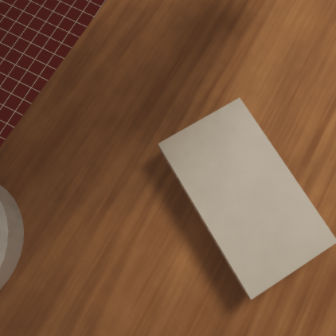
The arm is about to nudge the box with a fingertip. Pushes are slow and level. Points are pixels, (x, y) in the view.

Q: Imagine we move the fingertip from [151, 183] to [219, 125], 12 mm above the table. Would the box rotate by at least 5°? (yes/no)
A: yes
